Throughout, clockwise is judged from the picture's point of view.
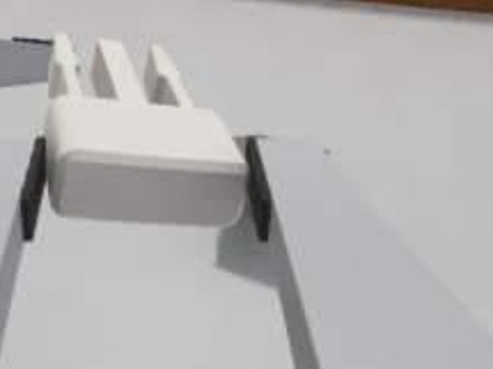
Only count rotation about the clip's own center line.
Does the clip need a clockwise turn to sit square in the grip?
No
